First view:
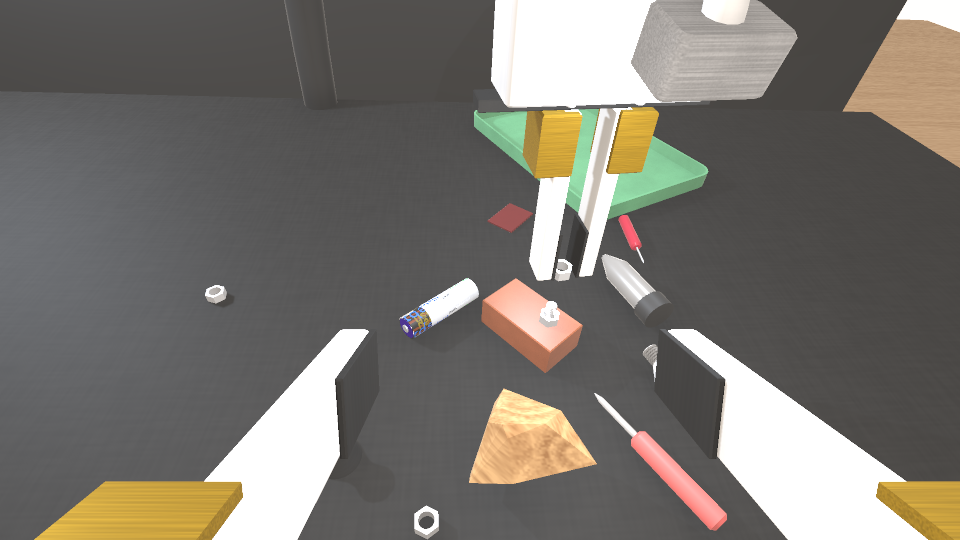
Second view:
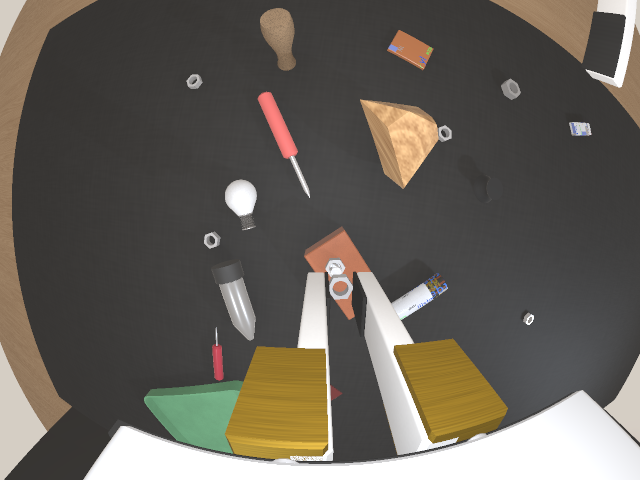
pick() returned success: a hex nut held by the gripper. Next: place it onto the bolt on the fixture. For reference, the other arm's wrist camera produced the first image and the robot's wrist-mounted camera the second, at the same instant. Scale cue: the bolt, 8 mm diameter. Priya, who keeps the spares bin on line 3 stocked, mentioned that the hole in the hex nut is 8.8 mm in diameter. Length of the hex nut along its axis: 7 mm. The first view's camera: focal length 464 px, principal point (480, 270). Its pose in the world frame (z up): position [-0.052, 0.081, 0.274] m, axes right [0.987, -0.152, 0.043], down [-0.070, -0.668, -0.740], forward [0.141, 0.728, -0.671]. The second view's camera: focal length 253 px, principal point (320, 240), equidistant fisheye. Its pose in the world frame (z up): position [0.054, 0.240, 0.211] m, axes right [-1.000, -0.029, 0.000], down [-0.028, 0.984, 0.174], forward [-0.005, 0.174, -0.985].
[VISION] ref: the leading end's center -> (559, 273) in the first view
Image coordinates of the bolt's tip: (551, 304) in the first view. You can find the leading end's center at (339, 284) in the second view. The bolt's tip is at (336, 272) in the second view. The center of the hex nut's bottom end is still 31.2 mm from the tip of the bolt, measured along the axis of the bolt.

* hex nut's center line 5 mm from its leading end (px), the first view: (561, 268)
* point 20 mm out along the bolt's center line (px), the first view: (556, 284)
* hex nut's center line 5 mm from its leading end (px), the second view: (340, 287)
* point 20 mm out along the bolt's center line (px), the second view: (338, 281)
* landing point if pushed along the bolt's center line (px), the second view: (336, 269)
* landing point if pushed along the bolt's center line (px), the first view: (552, 307)
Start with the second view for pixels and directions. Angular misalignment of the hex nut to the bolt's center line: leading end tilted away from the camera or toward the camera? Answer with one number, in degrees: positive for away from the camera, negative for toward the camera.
2
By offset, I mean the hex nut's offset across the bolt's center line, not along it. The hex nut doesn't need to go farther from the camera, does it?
Yes, it does.
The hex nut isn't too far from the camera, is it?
No, it isn't.
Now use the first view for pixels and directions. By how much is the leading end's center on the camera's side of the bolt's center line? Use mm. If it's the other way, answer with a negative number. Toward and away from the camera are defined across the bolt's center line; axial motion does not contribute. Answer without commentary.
1.9
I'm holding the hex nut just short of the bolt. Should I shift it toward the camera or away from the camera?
I should shift it away from the camera.
